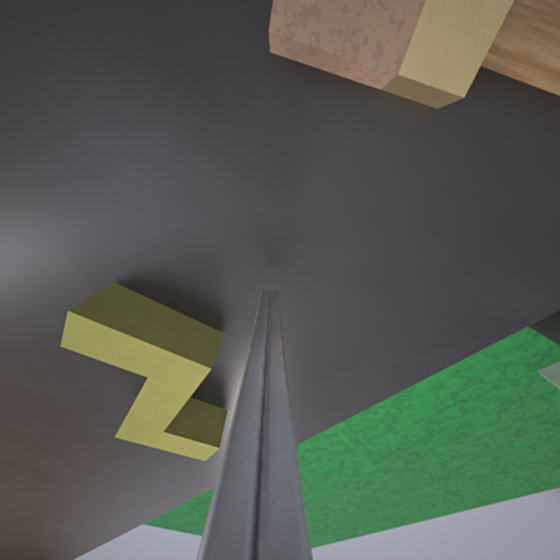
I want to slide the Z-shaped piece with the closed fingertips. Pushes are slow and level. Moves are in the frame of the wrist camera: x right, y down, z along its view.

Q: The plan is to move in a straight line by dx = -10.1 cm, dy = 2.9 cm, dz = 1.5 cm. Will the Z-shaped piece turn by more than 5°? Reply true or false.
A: true

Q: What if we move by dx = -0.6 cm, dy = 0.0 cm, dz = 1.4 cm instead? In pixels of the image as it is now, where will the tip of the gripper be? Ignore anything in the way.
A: (261, 296)

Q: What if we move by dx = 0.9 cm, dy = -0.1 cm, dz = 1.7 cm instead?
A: (286, 294)

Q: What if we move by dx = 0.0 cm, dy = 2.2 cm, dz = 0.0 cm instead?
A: (270, 342)

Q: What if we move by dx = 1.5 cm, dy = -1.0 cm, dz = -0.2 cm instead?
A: (301, 279)

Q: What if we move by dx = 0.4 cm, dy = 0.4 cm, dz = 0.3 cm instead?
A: (279, 305)

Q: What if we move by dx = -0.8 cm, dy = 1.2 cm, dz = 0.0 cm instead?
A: (253, 322)

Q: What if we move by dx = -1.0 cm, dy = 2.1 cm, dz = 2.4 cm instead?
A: (255, 328)

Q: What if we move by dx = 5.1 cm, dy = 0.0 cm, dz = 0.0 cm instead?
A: (373, 298)
